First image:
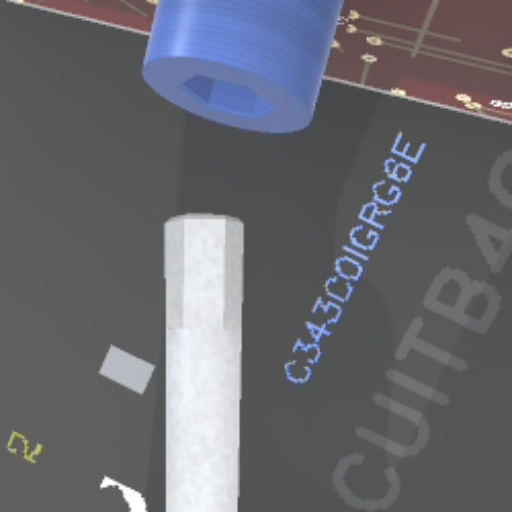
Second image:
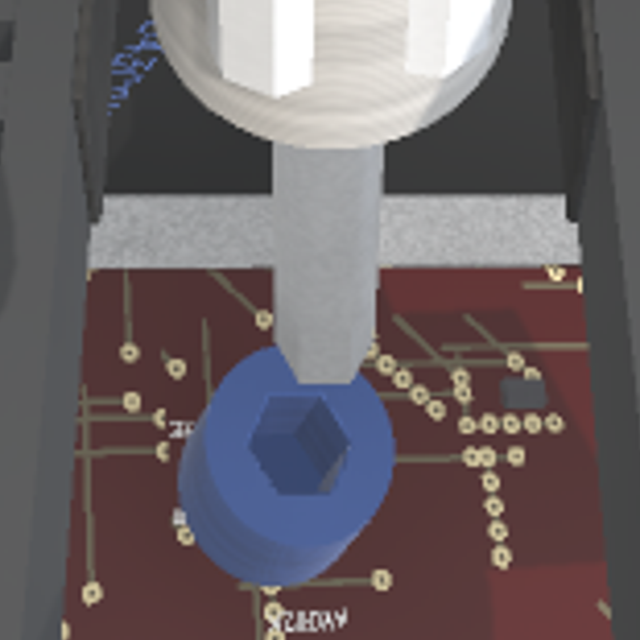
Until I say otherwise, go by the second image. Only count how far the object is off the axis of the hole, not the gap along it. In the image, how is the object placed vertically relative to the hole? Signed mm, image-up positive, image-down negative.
+4 mm

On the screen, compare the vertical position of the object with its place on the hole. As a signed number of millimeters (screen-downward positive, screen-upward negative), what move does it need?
+4 mm

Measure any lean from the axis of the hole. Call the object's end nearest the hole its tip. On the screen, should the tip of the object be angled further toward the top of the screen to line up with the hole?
Yes

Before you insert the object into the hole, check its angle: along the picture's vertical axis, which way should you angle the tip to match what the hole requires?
Up

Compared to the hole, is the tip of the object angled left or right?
Right.

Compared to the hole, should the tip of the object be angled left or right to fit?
Left.

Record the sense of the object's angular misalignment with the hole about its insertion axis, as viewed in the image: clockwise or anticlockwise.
clockwise

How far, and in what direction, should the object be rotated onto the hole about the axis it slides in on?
7 degrees counterclockwise
